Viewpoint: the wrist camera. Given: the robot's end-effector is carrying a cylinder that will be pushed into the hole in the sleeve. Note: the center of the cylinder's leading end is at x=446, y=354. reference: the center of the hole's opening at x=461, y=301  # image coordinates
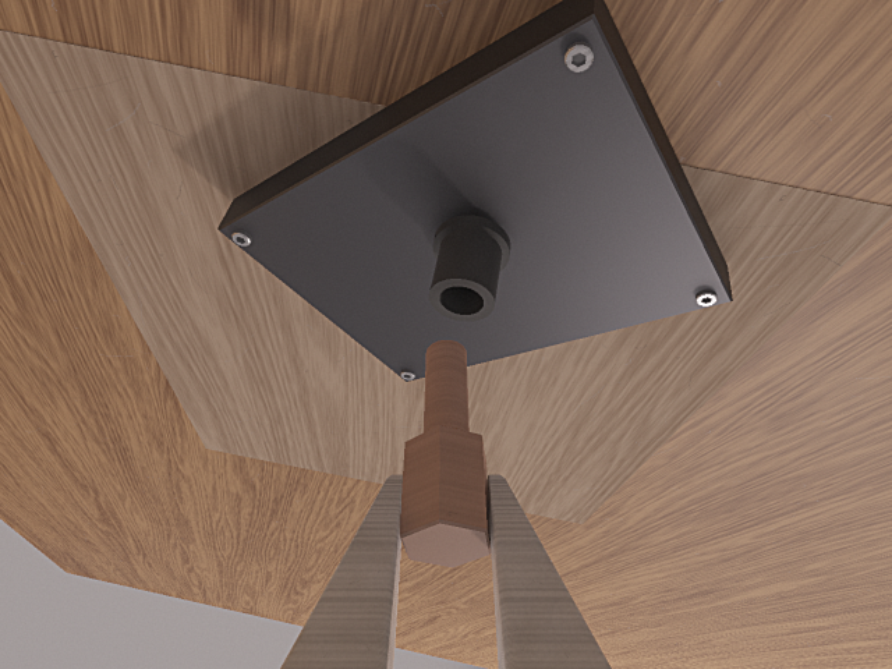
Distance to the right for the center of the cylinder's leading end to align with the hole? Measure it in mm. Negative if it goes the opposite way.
1.2
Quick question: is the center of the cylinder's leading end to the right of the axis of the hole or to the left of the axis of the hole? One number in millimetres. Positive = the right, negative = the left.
-1.2
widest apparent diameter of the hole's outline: 45 px
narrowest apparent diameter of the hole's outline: 28 px
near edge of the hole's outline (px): x=464, y=286
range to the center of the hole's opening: 14.8 cm
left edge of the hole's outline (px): x=439, y=296
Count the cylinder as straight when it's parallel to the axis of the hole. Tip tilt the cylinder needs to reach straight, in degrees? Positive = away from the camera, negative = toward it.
-11.9°
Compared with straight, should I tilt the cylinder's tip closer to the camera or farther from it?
Closer to the camera.
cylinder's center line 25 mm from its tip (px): x=446, y=435
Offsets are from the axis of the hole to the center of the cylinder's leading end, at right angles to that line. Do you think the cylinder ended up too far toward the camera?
No
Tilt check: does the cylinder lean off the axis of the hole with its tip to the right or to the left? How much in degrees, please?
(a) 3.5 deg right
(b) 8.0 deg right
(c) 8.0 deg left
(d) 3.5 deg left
c
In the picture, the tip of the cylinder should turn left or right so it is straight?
right
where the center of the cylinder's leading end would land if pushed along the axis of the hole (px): x=453, y=318
